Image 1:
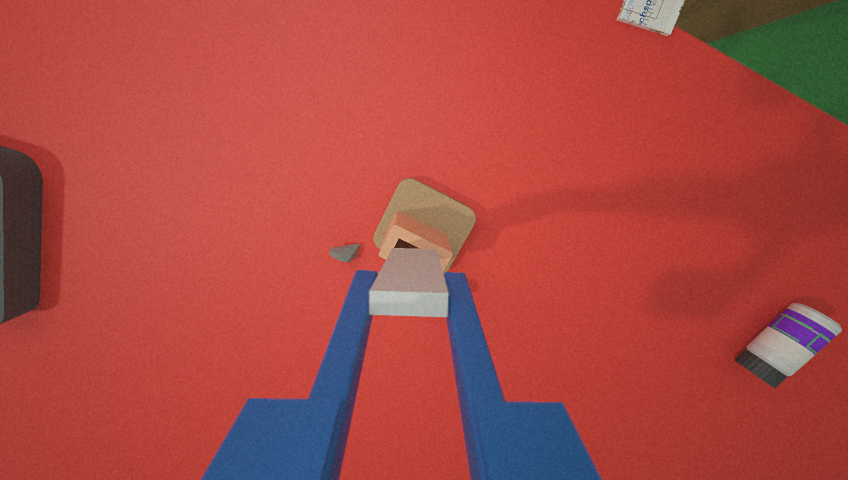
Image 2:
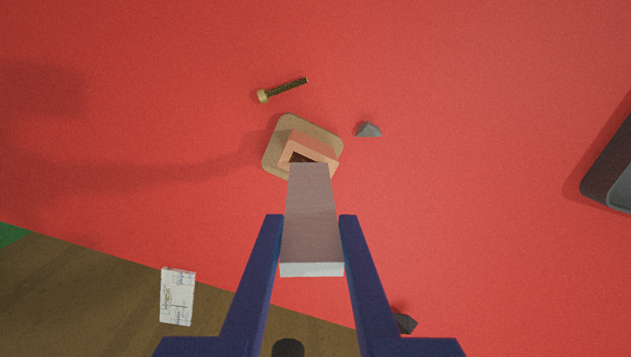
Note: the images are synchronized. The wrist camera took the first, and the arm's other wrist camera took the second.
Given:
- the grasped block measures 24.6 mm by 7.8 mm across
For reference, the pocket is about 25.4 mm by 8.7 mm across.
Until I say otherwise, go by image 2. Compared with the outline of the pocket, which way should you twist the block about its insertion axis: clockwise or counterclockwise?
Twist it clockwise.
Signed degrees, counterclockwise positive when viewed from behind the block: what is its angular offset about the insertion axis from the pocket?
+25
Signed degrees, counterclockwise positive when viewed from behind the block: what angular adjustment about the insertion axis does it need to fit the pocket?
-25
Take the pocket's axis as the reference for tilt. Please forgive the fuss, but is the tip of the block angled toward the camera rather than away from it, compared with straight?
Yes
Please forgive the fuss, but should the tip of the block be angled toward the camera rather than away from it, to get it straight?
No
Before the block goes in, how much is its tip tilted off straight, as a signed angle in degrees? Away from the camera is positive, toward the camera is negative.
-8°
